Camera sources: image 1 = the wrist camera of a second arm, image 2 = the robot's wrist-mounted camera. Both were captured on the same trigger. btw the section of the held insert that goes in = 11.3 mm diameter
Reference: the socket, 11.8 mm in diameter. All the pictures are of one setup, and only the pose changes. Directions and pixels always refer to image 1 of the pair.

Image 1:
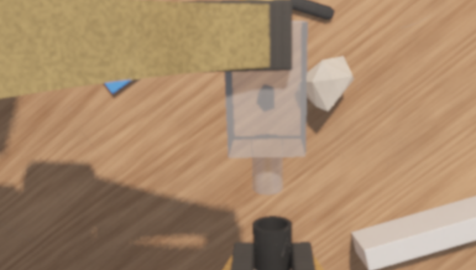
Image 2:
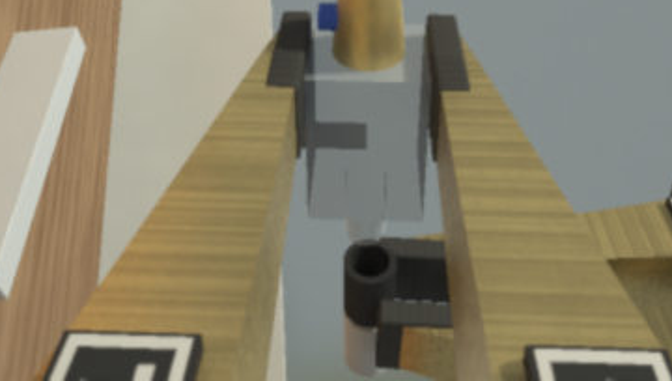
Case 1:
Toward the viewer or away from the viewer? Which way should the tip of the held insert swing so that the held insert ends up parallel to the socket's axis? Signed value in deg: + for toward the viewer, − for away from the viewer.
0
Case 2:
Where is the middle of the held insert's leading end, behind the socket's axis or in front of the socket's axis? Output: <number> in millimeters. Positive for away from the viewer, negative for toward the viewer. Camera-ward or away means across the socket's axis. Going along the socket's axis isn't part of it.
1.7
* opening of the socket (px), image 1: [272, 224]
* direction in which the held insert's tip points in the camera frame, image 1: [0.02, 0.94, 0.35]
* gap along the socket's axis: 13.6 mm

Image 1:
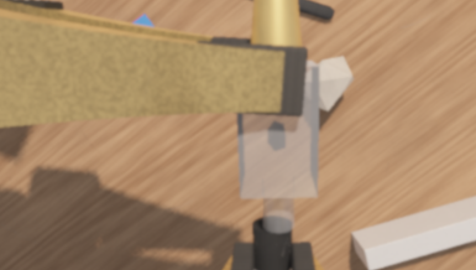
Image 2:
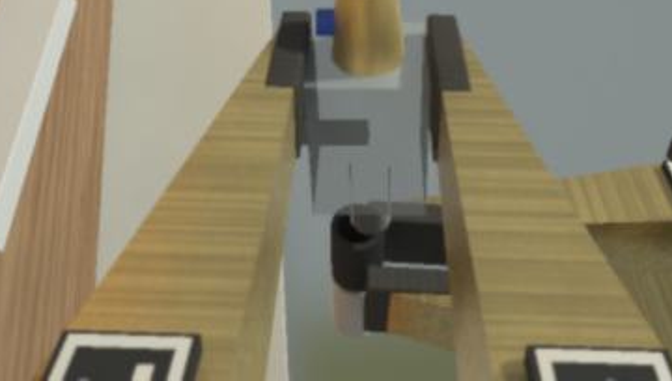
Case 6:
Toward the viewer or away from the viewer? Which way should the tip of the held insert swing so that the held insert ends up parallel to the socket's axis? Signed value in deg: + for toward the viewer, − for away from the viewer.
-2
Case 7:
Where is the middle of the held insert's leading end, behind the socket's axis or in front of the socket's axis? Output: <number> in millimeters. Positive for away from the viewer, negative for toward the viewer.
-3.6
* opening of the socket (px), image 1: [272, 224]
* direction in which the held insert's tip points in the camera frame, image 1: [0.03, 0.95, 0.32]
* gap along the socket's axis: 0.3 mm

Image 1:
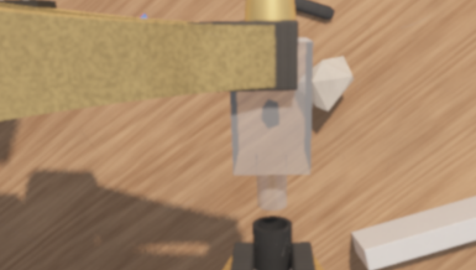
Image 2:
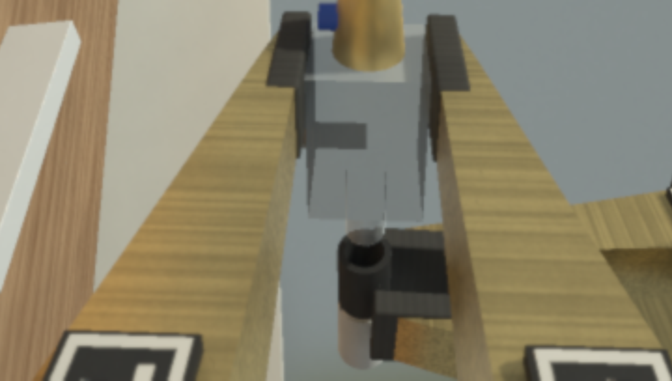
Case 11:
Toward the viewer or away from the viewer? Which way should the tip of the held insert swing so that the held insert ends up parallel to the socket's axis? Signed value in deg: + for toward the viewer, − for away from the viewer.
0
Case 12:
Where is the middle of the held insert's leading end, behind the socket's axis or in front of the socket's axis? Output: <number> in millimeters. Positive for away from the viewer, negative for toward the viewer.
0.0
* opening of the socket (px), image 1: [272, 224]
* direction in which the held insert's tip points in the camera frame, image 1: [0.02, 0.94, 0.35]
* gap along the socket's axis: 7.9 mm
